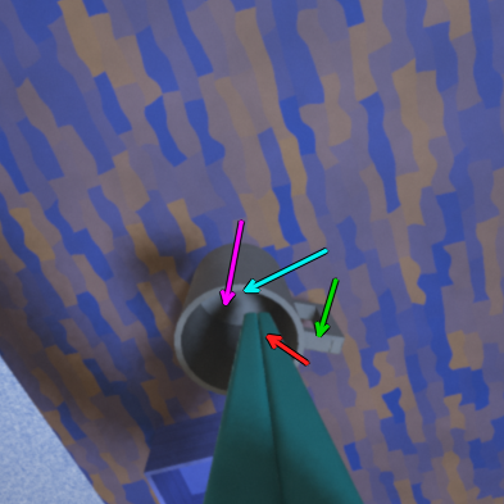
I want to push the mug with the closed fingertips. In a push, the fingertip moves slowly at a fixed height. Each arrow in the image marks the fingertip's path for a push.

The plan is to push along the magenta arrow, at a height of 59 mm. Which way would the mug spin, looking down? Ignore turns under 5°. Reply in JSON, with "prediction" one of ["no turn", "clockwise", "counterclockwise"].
{"prediction": "counterclockwise"}
